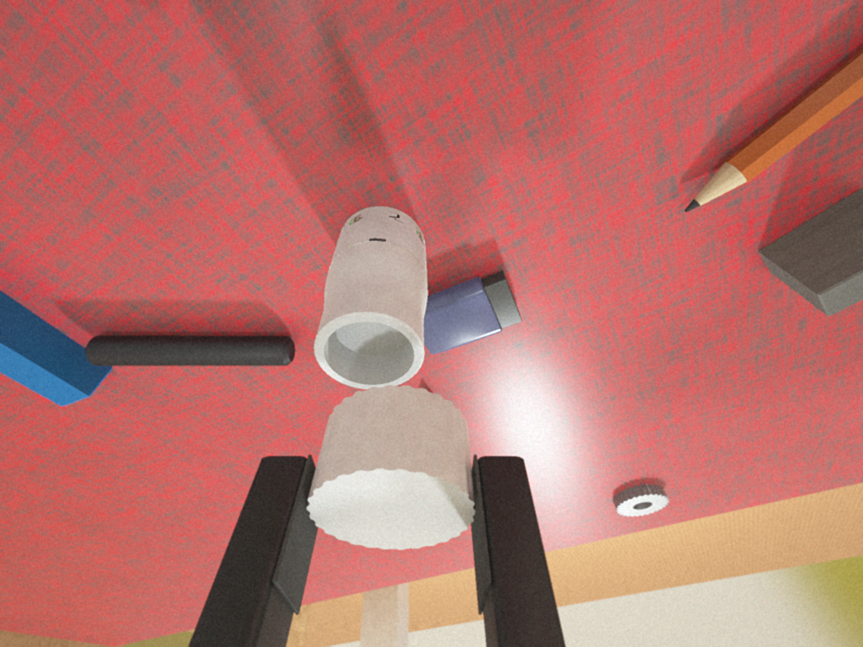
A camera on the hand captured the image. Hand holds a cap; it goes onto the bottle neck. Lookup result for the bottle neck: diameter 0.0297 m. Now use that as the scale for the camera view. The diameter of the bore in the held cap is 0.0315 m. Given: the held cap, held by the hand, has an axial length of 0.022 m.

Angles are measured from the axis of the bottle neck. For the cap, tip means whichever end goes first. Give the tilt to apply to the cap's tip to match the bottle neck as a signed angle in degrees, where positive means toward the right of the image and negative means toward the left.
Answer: -2°
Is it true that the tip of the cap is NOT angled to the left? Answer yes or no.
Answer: yes
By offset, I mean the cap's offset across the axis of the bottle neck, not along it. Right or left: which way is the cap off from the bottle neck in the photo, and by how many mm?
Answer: Right, 9 mm
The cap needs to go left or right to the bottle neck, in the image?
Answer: Left
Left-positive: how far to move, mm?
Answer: 9 mm
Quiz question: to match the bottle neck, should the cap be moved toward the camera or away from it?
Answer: Toward it
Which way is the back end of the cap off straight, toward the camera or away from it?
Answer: Toward the camera, by 3°.
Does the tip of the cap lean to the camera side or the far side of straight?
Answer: It leans to the far side, by 3°.
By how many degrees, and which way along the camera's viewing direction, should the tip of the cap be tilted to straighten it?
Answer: 3° toward the camera
